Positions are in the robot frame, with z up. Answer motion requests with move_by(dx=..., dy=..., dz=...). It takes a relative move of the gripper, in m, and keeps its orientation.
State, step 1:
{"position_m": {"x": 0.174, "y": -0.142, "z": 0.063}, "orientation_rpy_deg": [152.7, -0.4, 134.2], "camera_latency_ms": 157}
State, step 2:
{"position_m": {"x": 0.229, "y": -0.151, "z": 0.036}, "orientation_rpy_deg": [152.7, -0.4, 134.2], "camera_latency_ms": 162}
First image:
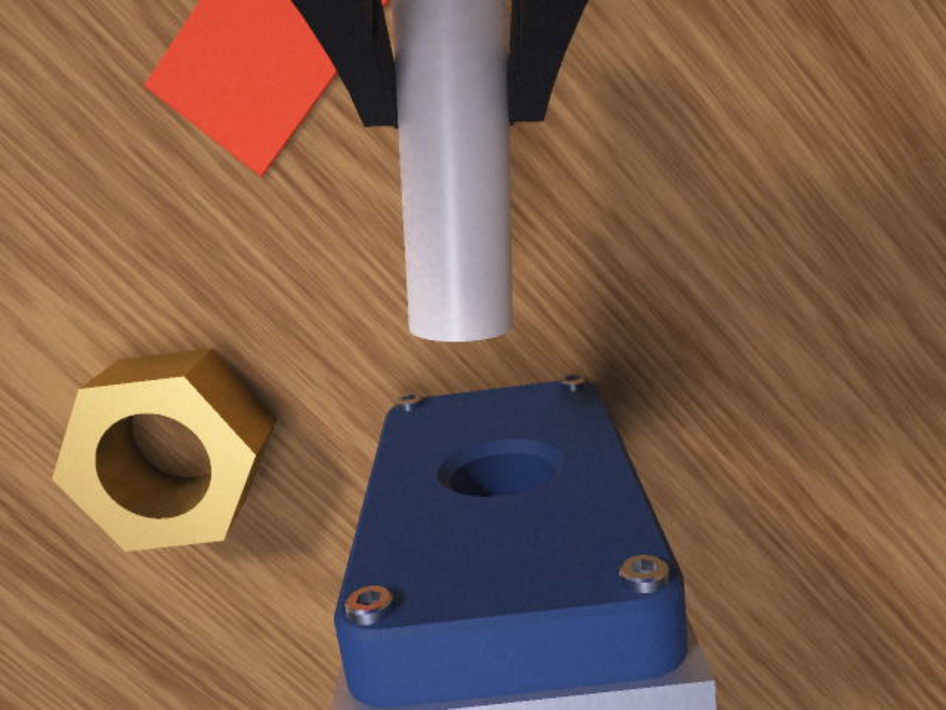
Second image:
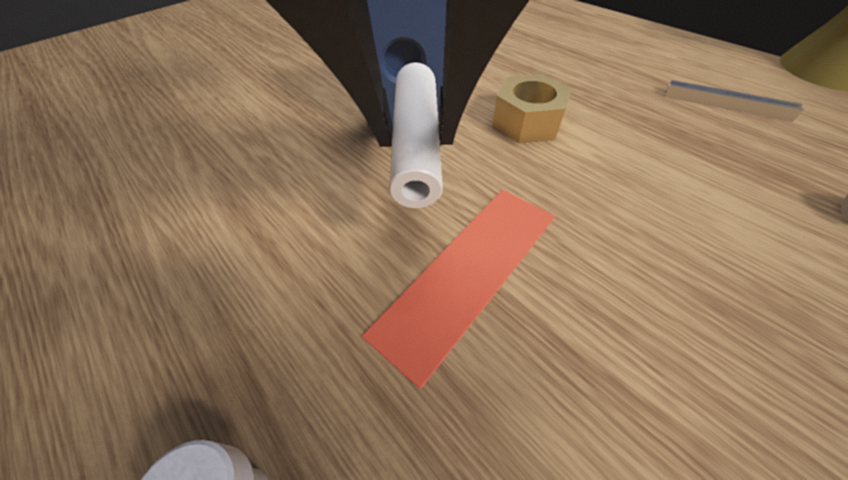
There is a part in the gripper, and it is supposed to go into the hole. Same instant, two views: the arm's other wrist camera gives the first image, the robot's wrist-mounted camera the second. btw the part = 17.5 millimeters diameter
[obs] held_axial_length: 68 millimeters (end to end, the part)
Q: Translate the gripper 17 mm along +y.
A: move_by(dx=0.000, dy=0.017, dz=0.000)
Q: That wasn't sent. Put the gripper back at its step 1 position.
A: move_by(dx=-0.055, dy=0.009, dz=0.027)
